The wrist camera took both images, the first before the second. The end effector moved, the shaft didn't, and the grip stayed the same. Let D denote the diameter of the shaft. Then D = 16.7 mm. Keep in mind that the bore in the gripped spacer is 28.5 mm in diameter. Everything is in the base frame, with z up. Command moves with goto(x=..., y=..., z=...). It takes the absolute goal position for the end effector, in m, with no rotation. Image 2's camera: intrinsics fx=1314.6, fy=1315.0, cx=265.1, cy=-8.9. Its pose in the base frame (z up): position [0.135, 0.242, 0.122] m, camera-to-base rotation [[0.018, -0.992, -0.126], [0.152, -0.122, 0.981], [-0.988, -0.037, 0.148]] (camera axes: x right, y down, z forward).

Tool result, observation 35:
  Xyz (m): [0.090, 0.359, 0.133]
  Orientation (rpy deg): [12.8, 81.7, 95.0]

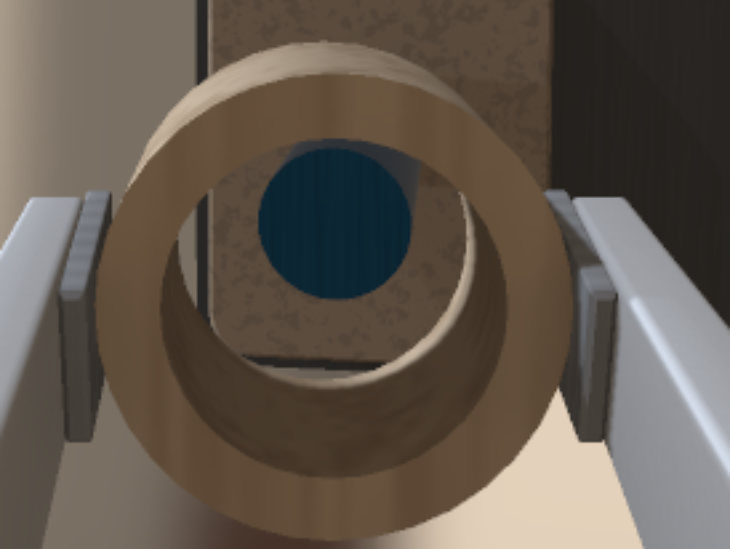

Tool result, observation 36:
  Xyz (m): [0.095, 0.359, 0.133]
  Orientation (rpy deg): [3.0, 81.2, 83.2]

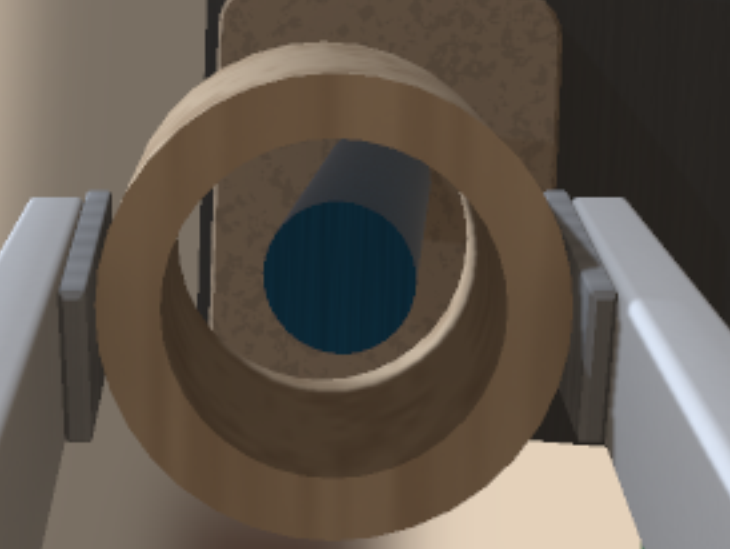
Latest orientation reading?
[3.0, 81.2, 83.2]
